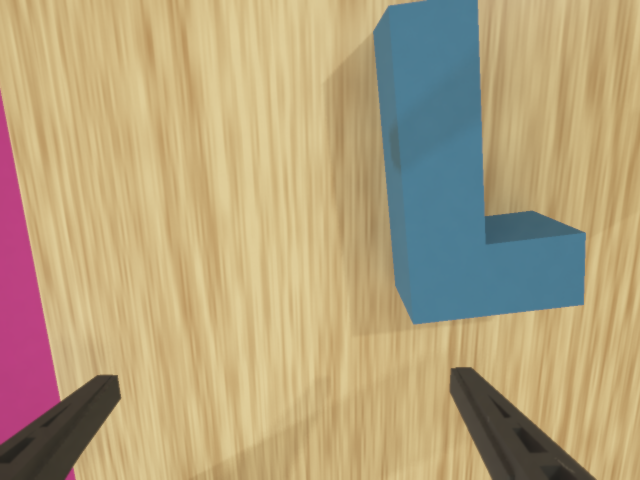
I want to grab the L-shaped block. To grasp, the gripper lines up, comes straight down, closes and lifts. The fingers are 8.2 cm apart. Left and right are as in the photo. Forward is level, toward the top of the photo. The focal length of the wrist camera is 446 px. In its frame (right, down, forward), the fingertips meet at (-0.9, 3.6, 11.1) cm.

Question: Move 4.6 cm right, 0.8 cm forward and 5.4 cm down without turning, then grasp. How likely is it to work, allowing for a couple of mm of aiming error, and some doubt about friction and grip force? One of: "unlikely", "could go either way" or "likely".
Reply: unlikely

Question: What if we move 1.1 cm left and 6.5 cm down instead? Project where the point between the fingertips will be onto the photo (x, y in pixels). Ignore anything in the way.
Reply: (269, 288)

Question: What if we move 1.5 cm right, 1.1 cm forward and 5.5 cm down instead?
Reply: (335, 269)
